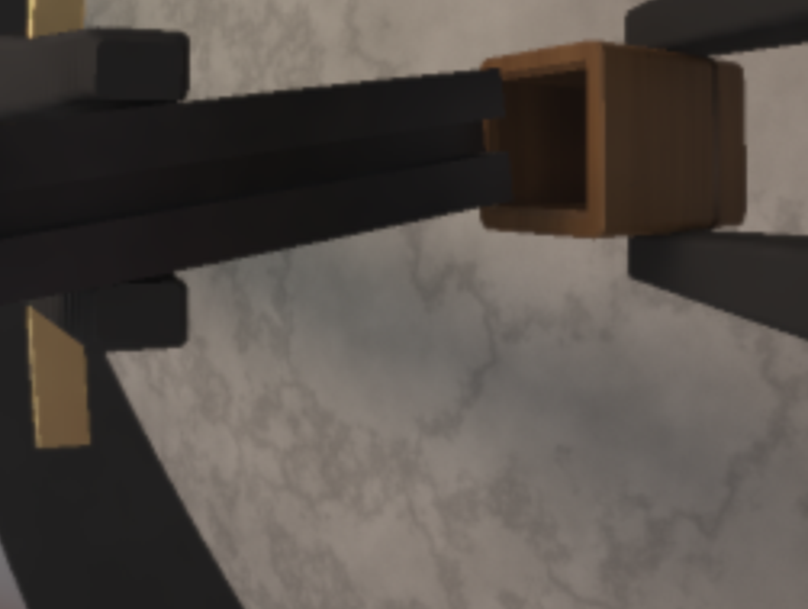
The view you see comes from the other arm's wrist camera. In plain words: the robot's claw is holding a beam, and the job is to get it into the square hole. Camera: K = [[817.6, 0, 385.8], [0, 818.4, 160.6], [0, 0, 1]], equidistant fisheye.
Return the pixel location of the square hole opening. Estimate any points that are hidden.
[534, 141]
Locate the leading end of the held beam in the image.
[467, 134]
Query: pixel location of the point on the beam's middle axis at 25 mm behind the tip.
[273, 164]
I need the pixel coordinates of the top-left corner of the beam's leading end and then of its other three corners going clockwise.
[425, 75], [500, 67], [513, 200], [437, 193]
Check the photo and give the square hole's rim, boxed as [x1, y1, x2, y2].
[492, 68, 582, 211]
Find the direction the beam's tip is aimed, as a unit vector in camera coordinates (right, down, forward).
[0.85, -0.14, 0.51]
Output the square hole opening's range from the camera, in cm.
9.9 cm
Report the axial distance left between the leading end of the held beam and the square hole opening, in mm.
7 mm
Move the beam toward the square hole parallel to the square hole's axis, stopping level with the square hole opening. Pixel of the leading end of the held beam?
[514, 135]
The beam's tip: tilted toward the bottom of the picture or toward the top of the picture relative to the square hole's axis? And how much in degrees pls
Up, 8°
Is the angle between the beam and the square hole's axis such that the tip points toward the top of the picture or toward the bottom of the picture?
Up
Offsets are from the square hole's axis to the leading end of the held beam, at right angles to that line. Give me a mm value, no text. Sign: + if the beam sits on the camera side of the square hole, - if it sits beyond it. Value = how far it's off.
-4
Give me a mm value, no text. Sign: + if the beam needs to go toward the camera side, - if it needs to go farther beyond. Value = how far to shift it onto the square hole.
4
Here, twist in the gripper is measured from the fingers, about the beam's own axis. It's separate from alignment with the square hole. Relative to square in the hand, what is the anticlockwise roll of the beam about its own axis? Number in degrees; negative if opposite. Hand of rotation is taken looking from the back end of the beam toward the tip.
0
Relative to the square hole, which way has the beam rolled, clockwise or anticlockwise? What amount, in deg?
Clockwise, 2°
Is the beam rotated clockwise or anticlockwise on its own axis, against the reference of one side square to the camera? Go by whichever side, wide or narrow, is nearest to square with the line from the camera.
Clockwise
